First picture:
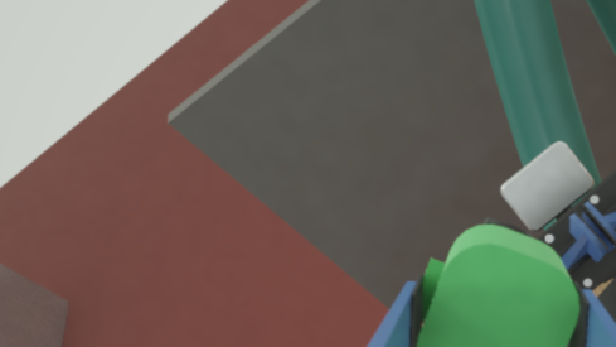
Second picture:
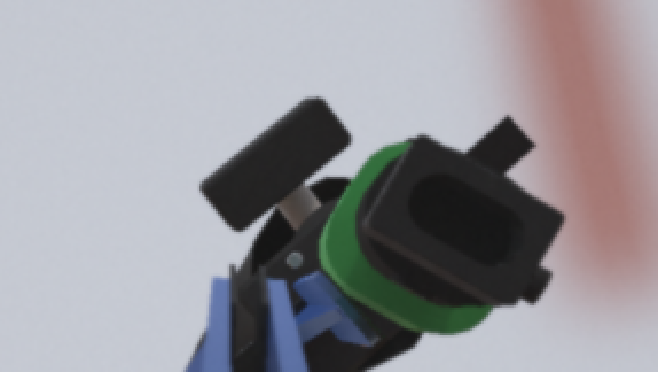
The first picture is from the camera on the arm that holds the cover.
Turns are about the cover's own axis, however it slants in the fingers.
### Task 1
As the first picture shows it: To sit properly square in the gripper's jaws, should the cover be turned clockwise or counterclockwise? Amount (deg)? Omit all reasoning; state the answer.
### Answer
18 degrees counterclockwise
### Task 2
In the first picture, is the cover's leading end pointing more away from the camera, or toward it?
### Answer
Away
